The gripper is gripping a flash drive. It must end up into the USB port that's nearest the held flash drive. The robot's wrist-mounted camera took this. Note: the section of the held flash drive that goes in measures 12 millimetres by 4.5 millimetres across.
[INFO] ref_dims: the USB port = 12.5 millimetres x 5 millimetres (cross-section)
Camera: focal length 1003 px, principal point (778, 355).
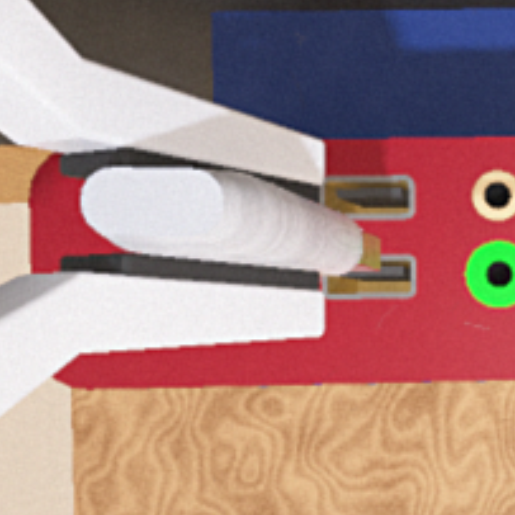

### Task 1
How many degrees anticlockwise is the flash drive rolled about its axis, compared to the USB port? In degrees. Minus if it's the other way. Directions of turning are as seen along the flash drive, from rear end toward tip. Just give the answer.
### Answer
-1
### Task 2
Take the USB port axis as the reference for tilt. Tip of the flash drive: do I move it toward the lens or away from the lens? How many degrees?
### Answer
Toward the lens, 4°
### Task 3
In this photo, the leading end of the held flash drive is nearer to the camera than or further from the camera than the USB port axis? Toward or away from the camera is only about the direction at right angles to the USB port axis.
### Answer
nearer
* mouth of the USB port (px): (369, 276)
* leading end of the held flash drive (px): (333, 253)
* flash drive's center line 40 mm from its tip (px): (183, 210)
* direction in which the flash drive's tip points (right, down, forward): [-0.10, 0.00, 0.99]
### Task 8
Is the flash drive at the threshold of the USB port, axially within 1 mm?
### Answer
no
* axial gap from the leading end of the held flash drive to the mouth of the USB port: 19 mm
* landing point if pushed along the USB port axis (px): (386, 266)
